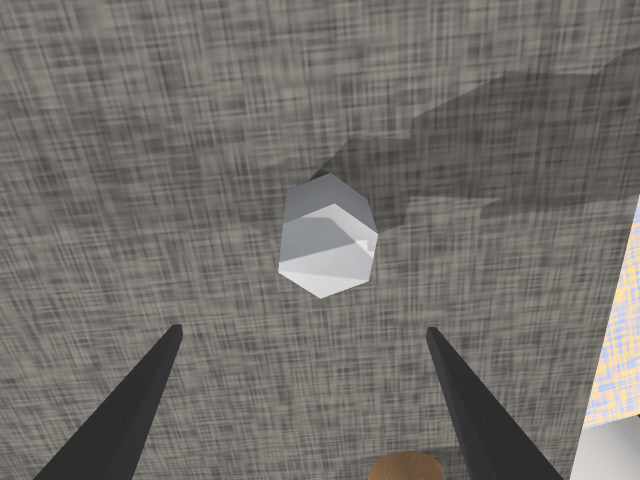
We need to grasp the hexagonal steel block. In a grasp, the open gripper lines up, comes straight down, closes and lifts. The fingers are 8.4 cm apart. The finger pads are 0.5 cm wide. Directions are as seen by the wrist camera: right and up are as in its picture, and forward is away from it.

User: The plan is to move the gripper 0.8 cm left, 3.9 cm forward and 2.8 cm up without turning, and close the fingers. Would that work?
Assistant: Yes

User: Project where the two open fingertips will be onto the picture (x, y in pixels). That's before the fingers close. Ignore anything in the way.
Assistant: [191, 246] and [385, 249]

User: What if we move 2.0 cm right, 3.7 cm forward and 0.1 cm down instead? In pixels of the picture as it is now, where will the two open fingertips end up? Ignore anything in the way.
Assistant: [257, 314] and [453, 316]

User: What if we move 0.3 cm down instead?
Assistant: [182, 339] and [426, 341]

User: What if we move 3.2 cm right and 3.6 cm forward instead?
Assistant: [284, 311] and [480, 314]

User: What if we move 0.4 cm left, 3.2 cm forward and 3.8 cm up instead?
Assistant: [196, 220] and [398, 224]
